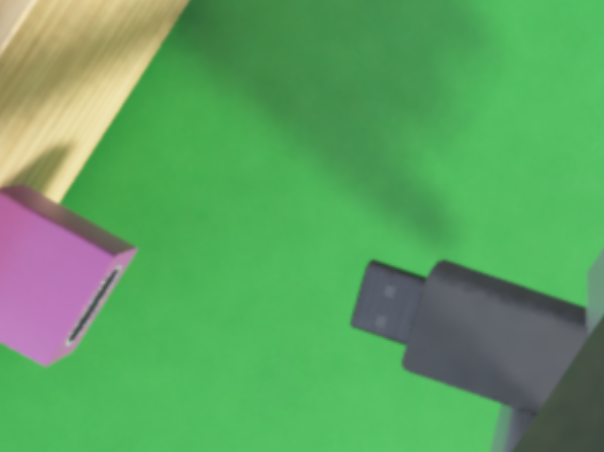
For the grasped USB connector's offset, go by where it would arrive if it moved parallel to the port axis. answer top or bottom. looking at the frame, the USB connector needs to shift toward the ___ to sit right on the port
bottom

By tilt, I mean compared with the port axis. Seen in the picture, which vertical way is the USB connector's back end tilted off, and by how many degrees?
Up, 10°

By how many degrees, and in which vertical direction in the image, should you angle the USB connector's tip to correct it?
10° up

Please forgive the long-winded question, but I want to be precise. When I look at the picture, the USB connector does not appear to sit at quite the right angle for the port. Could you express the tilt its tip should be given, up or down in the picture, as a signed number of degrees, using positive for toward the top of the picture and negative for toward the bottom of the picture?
+10°

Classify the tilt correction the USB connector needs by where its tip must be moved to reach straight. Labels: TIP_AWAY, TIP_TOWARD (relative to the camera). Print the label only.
TIP_TOWARD

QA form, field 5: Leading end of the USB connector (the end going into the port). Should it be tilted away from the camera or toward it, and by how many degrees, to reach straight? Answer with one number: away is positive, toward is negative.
-12°
